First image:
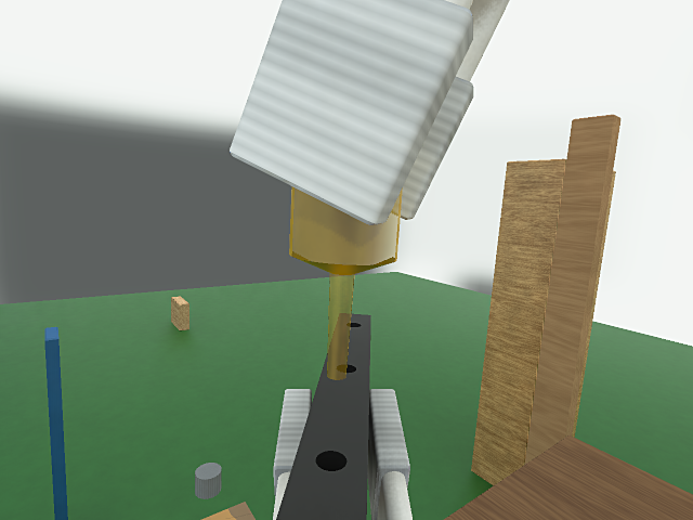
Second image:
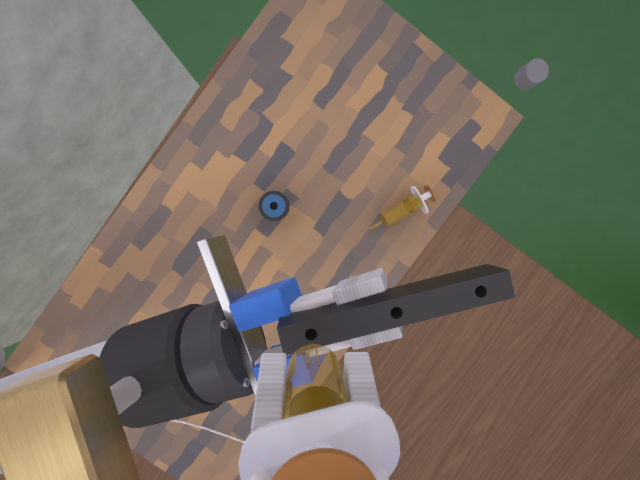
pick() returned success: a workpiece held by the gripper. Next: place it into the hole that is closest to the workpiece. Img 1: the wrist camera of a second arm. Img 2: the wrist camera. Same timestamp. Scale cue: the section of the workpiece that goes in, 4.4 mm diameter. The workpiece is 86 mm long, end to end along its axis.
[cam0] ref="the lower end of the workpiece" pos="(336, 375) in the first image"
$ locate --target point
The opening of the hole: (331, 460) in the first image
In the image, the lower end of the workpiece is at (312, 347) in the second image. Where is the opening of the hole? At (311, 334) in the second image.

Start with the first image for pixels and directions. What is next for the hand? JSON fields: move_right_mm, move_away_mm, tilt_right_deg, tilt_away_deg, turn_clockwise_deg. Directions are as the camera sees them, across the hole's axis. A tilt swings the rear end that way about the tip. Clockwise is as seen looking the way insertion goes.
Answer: {"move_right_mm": -0.1, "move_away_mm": -0.2, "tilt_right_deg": 0, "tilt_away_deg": 0, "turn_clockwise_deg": 0}

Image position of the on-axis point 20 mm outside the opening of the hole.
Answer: (336, 360)

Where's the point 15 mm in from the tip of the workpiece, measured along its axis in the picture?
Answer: (340, 296)

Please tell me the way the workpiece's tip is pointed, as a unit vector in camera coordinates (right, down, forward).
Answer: [-0.06, 0.99, 0.15]

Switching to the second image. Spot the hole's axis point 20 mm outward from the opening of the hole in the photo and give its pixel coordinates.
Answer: (312, 349)

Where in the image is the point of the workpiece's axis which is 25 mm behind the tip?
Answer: (314, 372)

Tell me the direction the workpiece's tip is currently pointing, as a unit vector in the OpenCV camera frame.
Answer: [-0.05, -0.06, 1.00]

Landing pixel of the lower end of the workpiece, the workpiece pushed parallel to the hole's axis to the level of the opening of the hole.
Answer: (311, 334)

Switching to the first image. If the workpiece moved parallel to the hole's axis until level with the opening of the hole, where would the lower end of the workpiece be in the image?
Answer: (331, 459)

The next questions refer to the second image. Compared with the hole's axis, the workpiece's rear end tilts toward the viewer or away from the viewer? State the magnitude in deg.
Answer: 0 degrees
